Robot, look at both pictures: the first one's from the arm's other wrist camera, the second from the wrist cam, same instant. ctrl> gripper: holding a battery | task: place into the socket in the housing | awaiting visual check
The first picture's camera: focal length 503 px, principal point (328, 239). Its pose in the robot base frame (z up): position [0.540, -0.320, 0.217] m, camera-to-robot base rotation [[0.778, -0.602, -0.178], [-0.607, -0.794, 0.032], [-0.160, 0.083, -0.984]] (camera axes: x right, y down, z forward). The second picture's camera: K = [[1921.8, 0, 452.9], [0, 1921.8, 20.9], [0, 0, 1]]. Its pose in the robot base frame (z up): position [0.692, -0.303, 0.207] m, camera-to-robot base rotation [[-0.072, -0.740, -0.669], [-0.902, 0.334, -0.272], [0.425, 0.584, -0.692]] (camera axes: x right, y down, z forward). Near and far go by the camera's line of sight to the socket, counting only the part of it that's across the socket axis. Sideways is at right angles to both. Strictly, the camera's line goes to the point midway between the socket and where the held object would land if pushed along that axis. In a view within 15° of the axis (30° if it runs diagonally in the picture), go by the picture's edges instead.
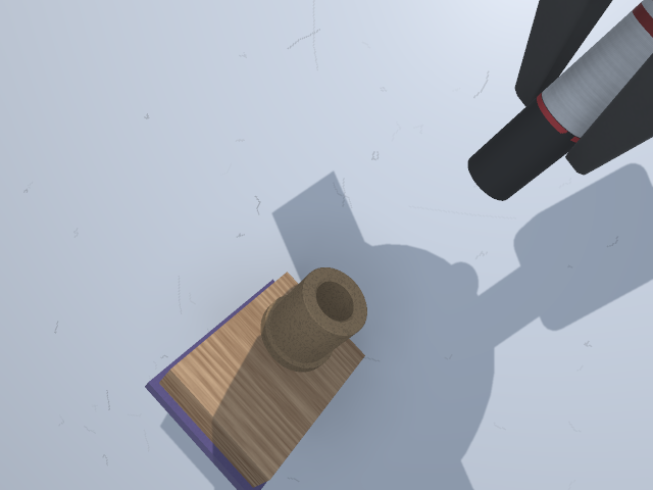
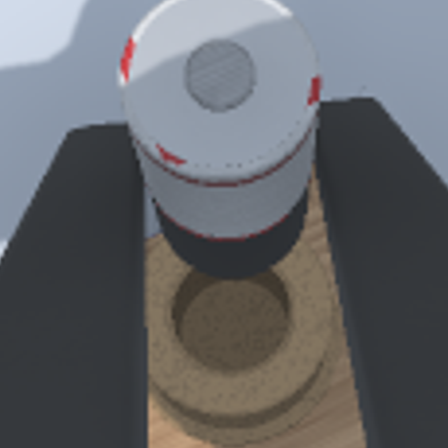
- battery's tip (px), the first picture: (487, 179)
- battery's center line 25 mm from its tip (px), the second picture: (227, 151)
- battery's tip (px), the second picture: (232, 205)
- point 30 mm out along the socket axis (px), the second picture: (226, 278)

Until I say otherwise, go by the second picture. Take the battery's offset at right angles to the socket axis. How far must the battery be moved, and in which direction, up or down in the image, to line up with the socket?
0.9 mm down

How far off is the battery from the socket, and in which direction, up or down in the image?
0.9 mm up
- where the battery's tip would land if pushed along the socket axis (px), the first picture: (340, 303)
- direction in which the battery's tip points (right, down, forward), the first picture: [-0.51, 0.53, 0.68]
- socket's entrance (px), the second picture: (231, 311)
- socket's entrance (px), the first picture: (336, 299)
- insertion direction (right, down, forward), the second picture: [-0.09, 0.27, 0.96]
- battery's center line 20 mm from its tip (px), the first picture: (550, 126)
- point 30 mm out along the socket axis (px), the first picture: (386, 257)
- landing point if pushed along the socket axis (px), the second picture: (242, 304)

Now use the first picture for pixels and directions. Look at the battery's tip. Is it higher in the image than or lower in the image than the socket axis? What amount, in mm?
lower, 1.7 mm
